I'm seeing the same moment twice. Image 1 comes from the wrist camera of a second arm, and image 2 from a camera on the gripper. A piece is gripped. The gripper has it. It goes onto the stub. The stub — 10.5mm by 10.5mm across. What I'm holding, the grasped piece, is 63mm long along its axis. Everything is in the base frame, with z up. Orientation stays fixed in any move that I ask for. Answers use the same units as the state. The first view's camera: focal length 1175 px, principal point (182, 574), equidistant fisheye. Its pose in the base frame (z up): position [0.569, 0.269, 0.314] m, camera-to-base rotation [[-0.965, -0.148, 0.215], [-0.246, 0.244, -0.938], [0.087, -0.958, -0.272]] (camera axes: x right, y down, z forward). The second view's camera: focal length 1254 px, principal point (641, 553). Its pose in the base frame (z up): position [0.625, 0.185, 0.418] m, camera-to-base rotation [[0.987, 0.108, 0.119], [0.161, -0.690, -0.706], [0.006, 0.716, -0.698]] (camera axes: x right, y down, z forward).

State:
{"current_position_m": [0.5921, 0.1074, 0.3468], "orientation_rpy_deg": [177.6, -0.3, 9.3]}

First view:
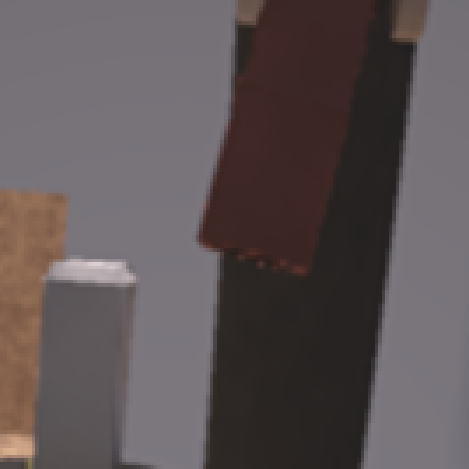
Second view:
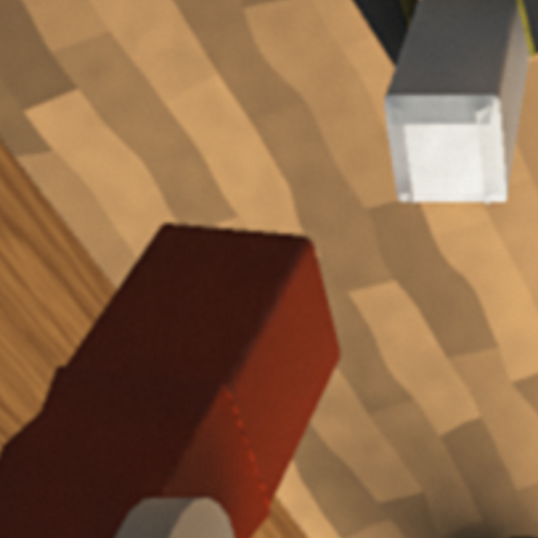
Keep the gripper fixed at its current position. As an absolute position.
[0.5921, 0.1074, 0.3468]

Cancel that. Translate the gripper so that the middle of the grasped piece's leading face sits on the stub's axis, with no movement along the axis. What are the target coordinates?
[0.6095, 0.1232, 0.3464]

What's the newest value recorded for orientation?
[177.6, -0.3, 9.3]
